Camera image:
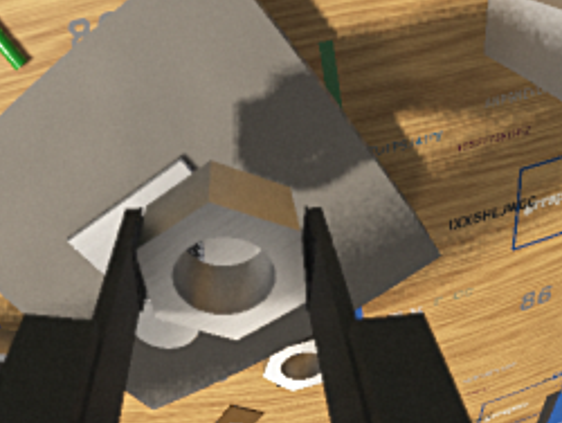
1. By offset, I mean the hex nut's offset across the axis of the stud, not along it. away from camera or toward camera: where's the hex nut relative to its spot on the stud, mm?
toward camera, 42.3 mm
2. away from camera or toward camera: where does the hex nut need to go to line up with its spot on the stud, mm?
away from camera, 42.3 mm
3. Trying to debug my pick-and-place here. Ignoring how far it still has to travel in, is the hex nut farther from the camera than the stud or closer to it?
Closer
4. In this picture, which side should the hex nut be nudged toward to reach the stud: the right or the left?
It should be nudged toward the left.
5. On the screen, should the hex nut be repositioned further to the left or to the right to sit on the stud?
It should be repositioned further to the left.
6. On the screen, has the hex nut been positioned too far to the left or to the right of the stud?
It has been positioned too far to the right.
